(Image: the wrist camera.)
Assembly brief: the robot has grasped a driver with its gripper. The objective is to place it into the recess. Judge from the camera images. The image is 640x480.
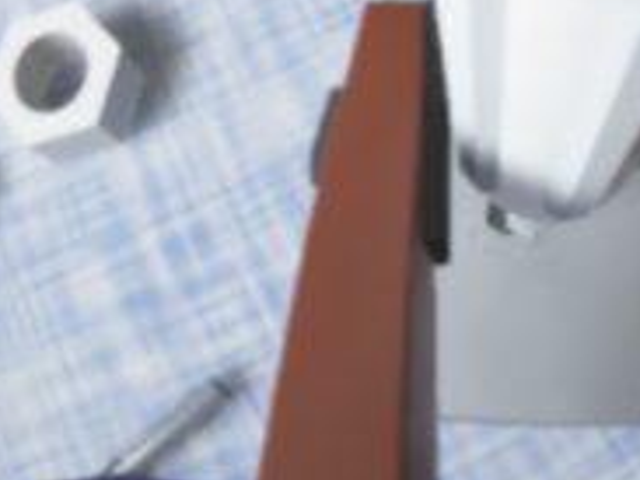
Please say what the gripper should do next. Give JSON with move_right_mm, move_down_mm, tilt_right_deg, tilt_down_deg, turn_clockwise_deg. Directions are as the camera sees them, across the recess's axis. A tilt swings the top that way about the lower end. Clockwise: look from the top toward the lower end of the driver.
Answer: {"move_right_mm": -3.3, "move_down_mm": -3.7, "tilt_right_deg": 0, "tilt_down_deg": 0, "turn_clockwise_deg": 4}

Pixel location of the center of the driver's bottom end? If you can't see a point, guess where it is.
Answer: (529, 214)

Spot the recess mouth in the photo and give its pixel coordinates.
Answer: (507, 213)

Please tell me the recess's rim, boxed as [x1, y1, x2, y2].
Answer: [486, 192, 528, 235]

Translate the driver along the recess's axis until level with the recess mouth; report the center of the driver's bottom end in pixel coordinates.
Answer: (525, 232)
